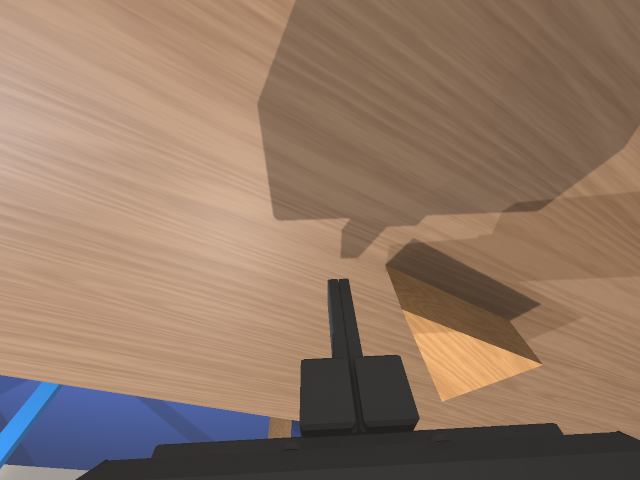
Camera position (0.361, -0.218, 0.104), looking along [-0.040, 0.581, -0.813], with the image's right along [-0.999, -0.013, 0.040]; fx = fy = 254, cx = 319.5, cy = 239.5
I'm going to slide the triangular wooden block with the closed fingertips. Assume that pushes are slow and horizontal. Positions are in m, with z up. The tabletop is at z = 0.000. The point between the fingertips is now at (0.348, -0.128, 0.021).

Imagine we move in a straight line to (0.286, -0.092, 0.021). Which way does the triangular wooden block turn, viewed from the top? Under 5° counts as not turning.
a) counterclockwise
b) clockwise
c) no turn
b

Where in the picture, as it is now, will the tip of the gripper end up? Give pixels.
(443, 334)
